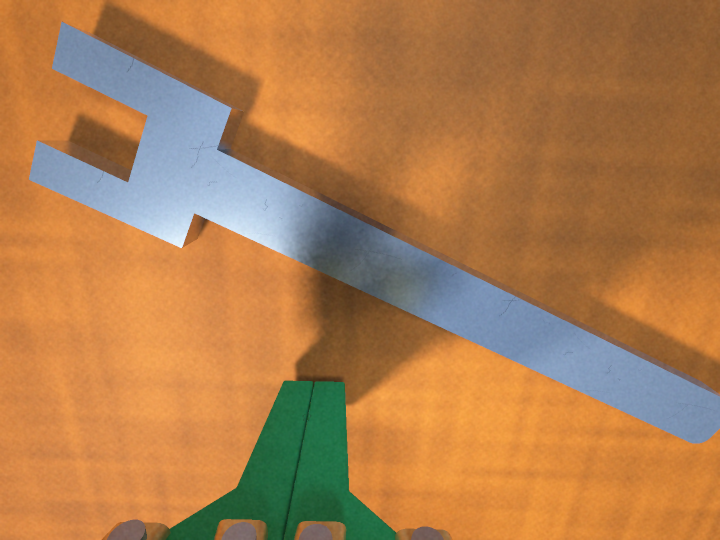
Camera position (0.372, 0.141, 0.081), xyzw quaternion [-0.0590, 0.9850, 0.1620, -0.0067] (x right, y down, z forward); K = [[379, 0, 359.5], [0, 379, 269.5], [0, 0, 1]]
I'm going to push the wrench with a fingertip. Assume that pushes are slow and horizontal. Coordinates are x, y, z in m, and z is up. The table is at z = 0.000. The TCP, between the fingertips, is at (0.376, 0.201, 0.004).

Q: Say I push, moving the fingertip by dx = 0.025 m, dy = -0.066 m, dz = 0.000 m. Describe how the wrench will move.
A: It slides, and turns clockwise by about 20° (seen from above).
